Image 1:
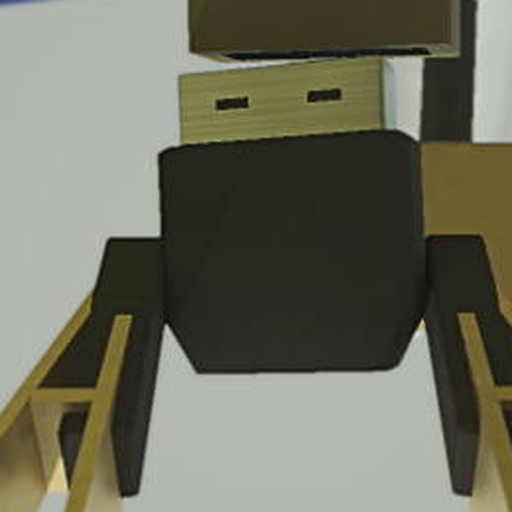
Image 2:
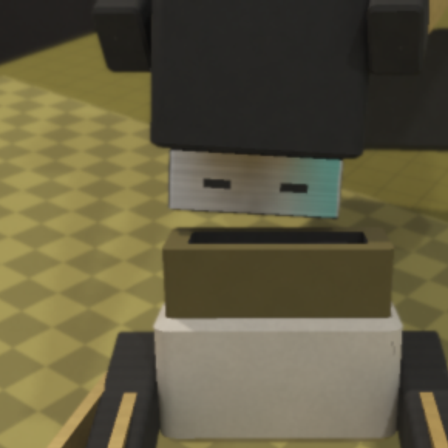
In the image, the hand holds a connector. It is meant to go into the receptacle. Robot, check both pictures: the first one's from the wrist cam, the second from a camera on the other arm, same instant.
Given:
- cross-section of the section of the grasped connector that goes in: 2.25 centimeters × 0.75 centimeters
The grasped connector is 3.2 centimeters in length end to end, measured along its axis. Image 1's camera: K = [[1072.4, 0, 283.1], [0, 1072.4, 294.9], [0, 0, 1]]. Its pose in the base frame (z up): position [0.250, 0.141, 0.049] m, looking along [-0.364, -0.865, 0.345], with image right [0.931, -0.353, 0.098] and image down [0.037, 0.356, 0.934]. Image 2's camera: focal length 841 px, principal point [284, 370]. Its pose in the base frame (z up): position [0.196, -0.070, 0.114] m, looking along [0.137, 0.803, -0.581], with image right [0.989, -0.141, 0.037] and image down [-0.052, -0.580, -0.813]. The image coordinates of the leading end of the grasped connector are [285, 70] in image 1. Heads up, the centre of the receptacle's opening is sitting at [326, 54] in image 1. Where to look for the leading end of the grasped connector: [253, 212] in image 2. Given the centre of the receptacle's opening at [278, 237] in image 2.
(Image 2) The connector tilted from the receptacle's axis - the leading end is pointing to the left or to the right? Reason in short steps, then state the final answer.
Leading end at [253, 212]
20 mm back along its center line: [261, 53]
If it were straight, that would be at [251, 52]
The difference has a component of 9.4 px to the right
At about 7.9 px/mm, that's 9.4 / 7.9 = 1.2 mm
Its rear end leans asin(1.2 / 20) = 3° that way, so its leading end points to the left
Final answer: Left
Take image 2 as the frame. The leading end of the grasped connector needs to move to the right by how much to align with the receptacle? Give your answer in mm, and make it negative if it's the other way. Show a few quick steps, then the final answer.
Leading end at [253, 212], receptacle at [278, 237]
Gap along the axis ≈ 2.2 mm
Pushed straight in, it lands at [254, 228]
Its miss has a component of 23.9 px to the left
Scale that way ≈ 7.59 px/mm
Offset = 23.9 / 7.59 = 3.1 mm
Final answer: 3.1
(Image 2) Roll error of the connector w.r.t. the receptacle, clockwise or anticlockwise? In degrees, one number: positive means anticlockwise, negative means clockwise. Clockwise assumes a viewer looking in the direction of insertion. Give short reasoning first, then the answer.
Across its leading end, its midline runs from [169, 207] to [337, 216]
Matched to the receptacle, that would run from [169, 207] to [337, 217]
So it's rolled about 2° anticlockwise
Final answer: 2
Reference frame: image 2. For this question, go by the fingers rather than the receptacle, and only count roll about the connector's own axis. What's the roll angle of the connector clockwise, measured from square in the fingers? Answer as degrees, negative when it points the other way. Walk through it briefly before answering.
Across its leading end, its midline runs from [169, 207] to [337, 216]
Square in the fingers, that would run from [174, 205] to [336, 218]
So it's rolled about 15° anticlockwise
Final answer: -15
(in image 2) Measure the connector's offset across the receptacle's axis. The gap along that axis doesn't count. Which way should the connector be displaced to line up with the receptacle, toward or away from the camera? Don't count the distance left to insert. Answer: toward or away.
toward
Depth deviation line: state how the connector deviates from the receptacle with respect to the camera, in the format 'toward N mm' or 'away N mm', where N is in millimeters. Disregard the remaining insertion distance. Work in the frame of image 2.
away 6.0 mm
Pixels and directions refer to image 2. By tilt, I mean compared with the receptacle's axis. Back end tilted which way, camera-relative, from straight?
Away from the camera.
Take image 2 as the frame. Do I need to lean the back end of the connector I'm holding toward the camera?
Yes.
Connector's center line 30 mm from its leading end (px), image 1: [297, 351]
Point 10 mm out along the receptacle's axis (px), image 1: [326, 145]
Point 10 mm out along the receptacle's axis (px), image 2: [277, 158]
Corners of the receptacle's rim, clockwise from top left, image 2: [192, 231], [363, 231], [369, 244], [186, 244]
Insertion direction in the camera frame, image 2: [0.00, 0.93, 0.36]
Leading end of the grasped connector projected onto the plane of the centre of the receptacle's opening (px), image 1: [285, 49]
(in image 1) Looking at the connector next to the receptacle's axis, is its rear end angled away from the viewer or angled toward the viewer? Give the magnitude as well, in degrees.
Toward, 6°
